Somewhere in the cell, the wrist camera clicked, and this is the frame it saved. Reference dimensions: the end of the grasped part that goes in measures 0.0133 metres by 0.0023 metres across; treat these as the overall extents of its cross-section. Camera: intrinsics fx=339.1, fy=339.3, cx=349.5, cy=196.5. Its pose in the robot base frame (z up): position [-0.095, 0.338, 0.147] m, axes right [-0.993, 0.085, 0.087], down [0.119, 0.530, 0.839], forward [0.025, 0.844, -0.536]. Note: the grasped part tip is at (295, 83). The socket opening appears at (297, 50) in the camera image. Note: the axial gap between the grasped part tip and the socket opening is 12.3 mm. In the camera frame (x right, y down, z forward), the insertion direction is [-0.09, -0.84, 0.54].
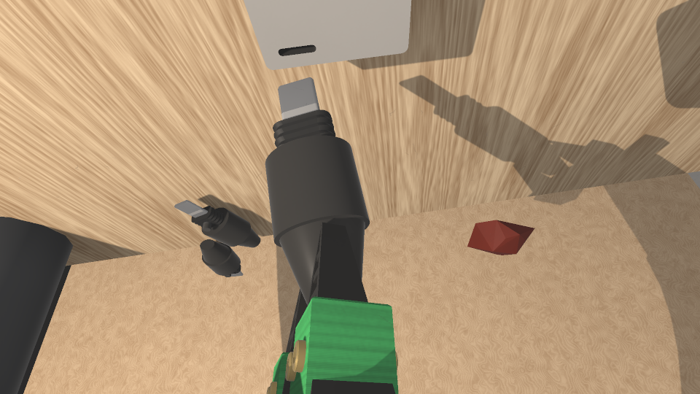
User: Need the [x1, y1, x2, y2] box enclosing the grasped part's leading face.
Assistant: [278, 76, 312, 90]
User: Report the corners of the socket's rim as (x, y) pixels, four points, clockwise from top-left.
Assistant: (277, 49), (315, 44), (316, 51), (279, 56)
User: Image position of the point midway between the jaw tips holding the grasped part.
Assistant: (323, 246)
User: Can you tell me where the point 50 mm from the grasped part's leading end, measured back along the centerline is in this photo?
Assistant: (318, 209)
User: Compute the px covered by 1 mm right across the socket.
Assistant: 2.8
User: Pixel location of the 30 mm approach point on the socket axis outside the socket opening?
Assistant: (297, 107)
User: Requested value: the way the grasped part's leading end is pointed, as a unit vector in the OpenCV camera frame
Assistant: [-0.20, -0.88, 0.42]
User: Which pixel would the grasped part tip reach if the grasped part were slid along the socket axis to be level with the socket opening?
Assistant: (295, 62)
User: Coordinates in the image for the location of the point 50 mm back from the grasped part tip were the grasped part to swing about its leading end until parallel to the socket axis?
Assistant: (295, 202)
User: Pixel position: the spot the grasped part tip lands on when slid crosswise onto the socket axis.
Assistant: (297, 72)
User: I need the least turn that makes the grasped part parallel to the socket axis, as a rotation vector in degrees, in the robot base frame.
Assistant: [8, 6, 0]
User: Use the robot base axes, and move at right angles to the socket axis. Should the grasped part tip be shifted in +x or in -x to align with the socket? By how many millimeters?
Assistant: -x, 1.7 mm
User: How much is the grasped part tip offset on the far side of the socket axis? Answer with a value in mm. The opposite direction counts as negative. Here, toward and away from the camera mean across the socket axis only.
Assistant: 4.9
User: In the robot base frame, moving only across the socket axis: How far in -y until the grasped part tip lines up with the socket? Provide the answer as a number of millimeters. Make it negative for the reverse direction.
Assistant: 4.7
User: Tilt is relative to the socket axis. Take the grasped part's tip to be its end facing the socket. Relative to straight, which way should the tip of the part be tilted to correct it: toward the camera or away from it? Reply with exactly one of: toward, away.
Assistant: away
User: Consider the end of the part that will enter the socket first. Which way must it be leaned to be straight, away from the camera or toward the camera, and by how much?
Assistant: Away from the camera, 6°
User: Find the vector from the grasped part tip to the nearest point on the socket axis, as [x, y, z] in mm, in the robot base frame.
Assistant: [-1.7, -4.7, 0.0]
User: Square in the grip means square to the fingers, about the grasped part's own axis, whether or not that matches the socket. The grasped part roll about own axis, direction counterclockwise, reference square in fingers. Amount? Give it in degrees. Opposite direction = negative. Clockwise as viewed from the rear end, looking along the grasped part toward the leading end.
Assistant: 29
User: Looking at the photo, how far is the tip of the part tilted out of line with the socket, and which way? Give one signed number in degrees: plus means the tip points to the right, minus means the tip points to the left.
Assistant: -8°
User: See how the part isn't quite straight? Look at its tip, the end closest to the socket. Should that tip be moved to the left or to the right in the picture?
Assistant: Right
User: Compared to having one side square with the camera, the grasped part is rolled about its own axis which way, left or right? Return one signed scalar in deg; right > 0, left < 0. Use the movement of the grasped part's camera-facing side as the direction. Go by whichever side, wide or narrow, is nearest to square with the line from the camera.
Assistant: -11
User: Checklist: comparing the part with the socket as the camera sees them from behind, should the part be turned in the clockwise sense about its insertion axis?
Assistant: Yes
